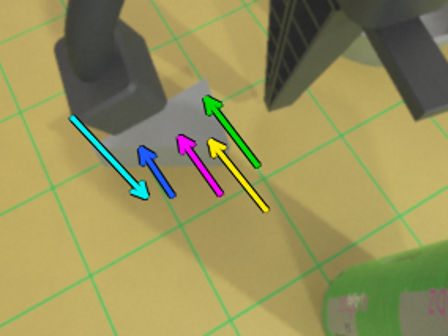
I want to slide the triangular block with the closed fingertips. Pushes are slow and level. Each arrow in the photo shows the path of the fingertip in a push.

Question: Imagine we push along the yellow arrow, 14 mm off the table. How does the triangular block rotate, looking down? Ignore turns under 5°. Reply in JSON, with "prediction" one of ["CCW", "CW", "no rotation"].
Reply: {"prediction": "CCW"}
